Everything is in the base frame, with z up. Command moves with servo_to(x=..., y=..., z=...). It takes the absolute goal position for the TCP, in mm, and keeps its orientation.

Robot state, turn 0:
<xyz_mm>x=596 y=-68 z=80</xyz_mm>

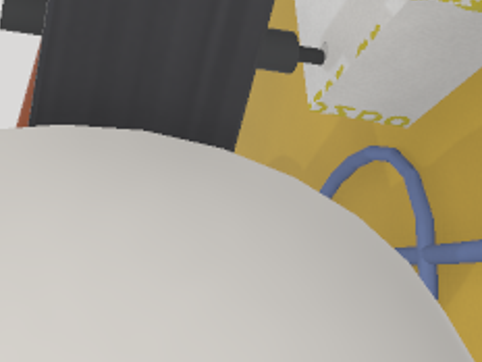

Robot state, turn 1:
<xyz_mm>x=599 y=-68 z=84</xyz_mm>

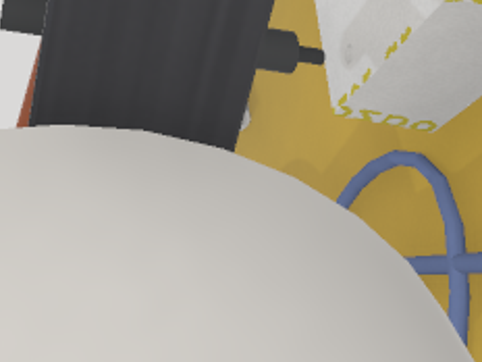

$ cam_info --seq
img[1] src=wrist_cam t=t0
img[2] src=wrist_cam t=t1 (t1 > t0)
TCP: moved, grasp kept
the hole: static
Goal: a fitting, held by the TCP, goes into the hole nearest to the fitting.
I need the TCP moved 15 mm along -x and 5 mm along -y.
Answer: servo_to(x=584, y=-73, z=84)
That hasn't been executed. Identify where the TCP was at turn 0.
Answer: x=596 y=-68 z=80
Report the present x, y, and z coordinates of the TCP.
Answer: x=599 y=-68 z=84
